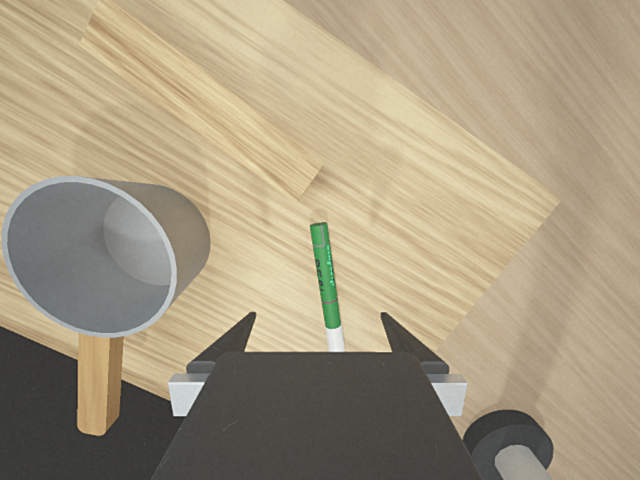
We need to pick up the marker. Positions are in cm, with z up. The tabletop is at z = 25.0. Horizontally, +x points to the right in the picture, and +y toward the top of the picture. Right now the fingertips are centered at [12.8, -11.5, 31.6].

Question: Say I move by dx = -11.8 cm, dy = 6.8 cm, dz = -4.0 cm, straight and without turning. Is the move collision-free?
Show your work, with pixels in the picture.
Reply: Path of the gripper's tip: [318, 314] to [169, 210]
Height above the table: 6.6 cm to 2.6 cm
After 5.2 cm, a finger hits the pan at [175, 276].
Answer: No.

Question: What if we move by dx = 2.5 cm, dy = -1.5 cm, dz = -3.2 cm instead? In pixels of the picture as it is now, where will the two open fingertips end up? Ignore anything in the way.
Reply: [296, 309] and [399, 310]

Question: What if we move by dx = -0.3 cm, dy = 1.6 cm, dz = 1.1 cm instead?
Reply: [246, 302] and [381, 302]
